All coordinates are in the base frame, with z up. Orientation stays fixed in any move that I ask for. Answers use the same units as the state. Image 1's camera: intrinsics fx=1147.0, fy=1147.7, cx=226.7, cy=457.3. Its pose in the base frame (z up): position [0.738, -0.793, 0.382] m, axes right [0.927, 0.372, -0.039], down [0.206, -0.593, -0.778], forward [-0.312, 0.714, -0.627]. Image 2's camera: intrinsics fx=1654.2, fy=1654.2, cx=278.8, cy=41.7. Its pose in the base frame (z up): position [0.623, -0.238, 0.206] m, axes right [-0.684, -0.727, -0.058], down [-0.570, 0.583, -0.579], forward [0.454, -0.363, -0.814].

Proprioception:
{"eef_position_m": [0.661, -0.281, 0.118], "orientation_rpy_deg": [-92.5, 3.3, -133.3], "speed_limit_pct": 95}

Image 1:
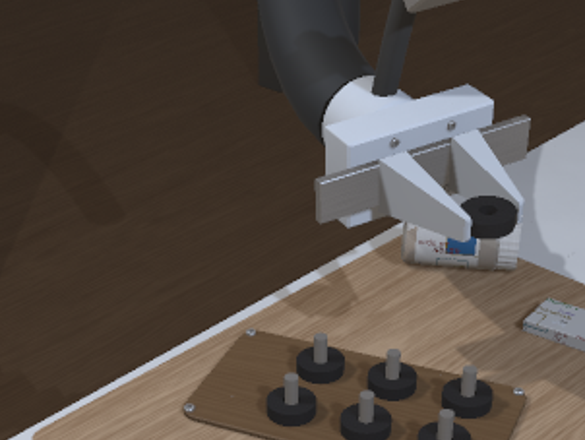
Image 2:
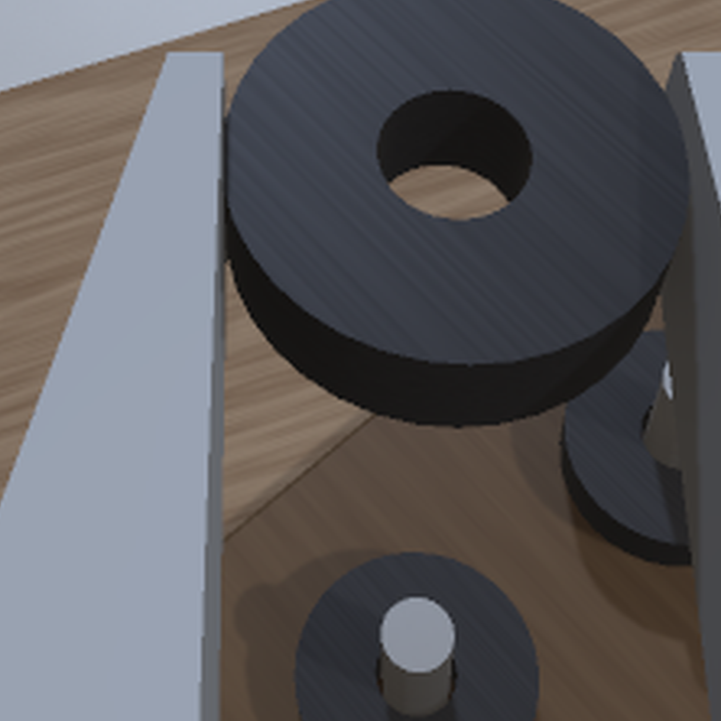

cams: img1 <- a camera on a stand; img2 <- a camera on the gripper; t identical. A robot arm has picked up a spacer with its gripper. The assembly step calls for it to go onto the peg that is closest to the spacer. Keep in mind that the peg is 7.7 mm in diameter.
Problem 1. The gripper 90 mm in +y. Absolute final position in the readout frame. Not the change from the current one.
[0.661, -0.191, 0.118]
